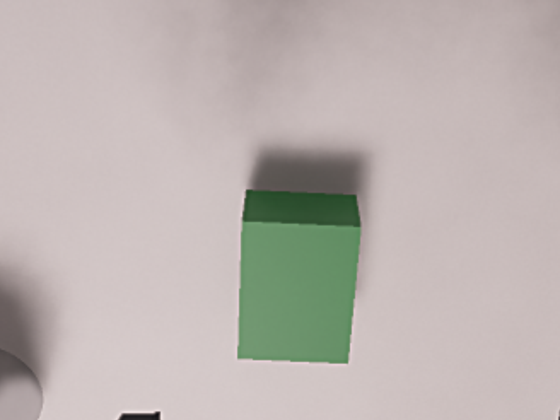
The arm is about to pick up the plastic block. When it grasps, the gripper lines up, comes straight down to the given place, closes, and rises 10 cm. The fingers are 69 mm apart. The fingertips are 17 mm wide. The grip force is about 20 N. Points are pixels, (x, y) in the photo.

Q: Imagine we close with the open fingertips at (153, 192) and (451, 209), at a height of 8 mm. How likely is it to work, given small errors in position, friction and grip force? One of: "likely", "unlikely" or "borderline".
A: likely
